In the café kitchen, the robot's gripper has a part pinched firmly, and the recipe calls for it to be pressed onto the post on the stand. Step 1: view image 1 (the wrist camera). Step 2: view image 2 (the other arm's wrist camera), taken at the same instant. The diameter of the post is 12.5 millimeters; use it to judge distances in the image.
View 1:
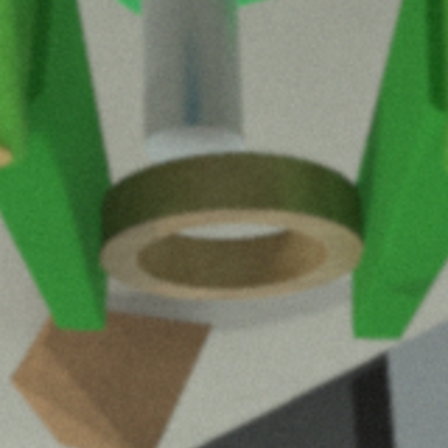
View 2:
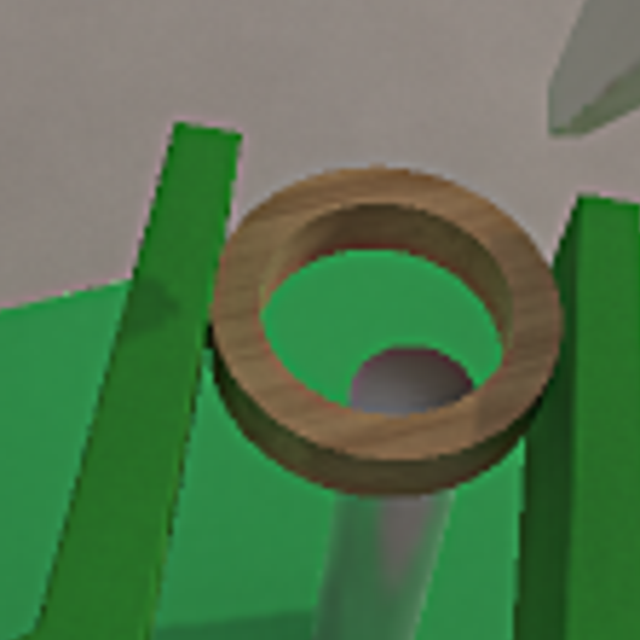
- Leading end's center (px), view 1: x=230, y=204
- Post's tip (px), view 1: x=194, y=147
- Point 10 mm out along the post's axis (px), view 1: x=196, y=222
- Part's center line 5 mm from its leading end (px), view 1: x=231, y=242
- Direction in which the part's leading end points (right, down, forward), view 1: [-0.01, -0.93, 0.37]
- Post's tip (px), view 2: x=414, y=399
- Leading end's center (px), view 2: x=379, y=349
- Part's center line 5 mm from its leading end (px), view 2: x=385, y=317
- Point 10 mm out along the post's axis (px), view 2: x=426, y=340
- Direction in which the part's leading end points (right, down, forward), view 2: [-0.04, 0.64, 0.77]
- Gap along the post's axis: 7.9 mm
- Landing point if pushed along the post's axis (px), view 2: x=371, y=395
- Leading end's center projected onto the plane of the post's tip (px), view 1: x=227, y=145
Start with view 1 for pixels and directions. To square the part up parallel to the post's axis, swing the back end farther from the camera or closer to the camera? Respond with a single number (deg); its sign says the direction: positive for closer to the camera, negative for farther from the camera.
0
